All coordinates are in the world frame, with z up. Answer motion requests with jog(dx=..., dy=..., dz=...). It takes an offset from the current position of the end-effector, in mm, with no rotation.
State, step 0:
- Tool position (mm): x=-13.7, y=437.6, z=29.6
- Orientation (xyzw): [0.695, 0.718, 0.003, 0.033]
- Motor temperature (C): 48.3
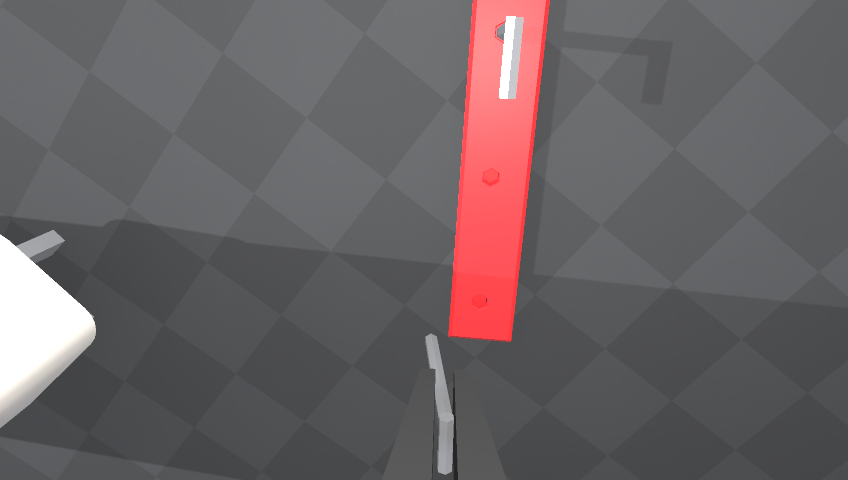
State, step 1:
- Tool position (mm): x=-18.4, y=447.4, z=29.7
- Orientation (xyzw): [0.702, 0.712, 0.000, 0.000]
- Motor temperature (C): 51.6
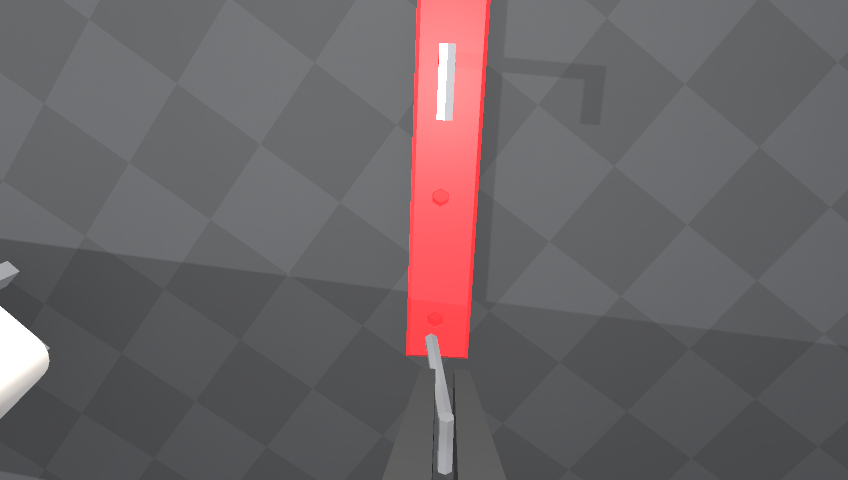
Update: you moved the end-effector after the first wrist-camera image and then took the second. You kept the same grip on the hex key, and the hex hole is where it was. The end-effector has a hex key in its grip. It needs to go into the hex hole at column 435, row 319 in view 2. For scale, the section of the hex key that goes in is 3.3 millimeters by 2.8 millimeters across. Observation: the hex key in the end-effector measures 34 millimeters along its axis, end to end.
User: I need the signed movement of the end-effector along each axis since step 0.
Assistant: x=-4.7, y=9.8, z=0.1
